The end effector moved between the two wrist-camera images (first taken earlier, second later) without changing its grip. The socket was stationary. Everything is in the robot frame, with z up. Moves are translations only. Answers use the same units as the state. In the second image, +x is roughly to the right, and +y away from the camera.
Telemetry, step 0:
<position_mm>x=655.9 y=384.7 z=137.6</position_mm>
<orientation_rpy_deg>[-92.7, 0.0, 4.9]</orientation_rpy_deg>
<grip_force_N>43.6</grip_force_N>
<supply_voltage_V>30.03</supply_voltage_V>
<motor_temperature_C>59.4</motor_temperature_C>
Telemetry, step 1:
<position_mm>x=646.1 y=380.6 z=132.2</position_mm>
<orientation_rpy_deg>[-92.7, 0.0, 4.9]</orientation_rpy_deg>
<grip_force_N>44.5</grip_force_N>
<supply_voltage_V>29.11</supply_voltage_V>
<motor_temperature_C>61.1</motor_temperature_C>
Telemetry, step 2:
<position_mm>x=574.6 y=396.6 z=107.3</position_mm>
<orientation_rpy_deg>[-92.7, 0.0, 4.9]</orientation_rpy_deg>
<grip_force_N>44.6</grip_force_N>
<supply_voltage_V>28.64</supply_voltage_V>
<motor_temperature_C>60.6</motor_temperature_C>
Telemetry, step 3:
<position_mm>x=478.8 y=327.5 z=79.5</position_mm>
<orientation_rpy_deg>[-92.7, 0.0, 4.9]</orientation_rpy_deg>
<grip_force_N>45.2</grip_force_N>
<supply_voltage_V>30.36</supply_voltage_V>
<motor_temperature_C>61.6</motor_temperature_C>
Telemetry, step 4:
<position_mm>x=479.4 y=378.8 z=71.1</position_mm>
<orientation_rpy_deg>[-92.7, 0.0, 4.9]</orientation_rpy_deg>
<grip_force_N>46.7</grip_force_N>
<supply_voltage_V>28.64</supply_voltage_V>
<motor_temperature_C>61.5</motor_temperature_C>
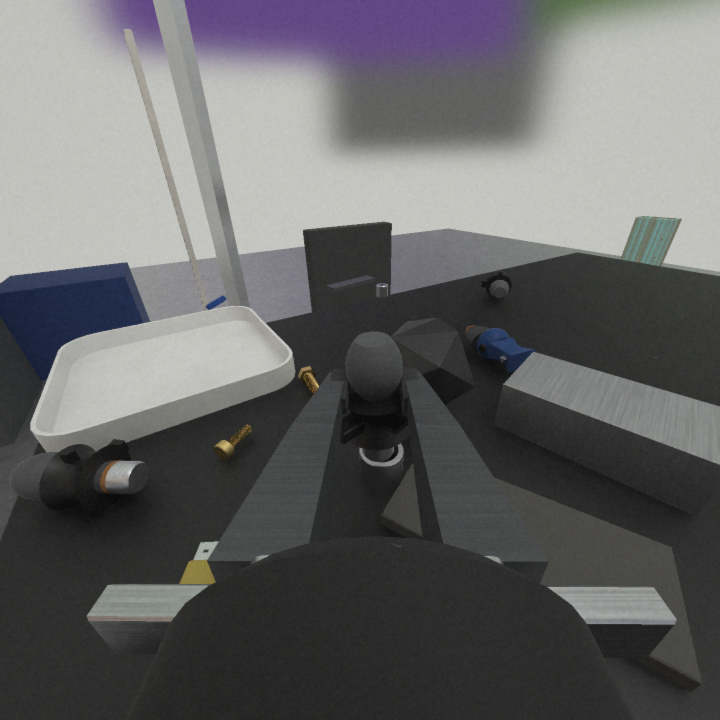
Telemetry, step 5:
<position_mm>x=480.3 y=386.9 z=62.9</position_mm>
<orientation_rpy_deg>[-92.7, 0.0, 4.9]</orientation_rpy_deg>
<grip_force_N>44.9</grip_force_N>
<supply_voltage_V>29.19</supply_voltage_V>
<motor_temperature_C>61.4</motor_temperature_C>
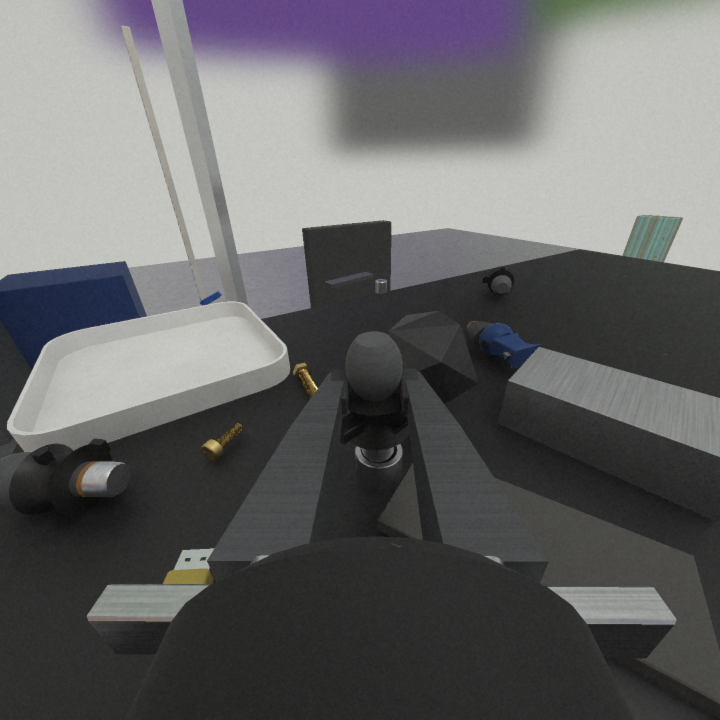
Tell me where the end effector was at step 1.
x=646.1 y=380.6 z=132.2
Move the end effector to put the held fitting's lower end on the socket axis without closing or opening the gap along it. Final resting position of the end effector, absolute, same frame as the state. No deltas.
x=480.4 y=391.1 z=62.9
